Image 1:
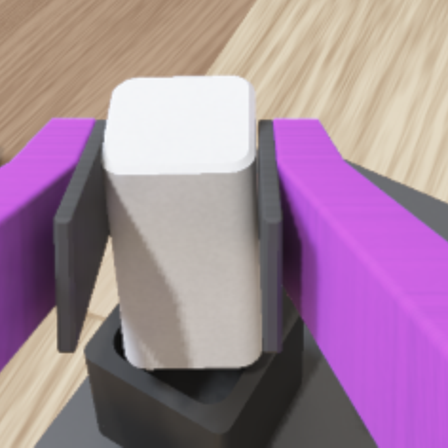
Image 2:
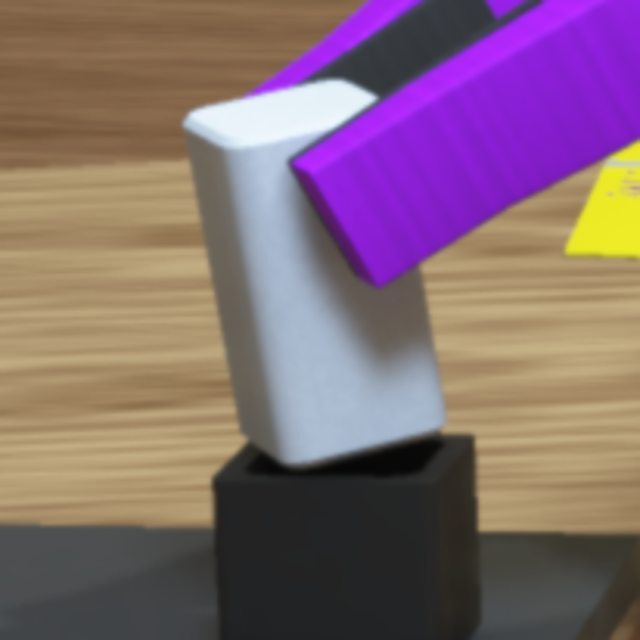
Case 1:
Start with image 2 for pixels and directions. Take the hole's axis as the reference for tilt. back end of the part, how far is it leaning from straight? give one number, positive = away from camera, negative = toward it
-4°
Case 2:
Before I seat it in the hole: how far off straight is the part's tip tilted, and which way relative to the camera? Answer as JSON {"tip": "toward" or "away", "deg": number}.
{"tip": "away", "deg": 4}
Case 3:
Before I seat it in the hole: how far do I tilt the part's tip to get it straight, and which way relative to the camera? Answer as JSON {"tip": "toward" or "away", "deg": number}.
{"tip": "toward", "deg": 4}
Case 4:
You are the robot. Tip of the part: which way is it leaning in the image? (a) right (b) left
a
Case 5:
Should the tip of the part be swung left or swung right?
It should be swung left.
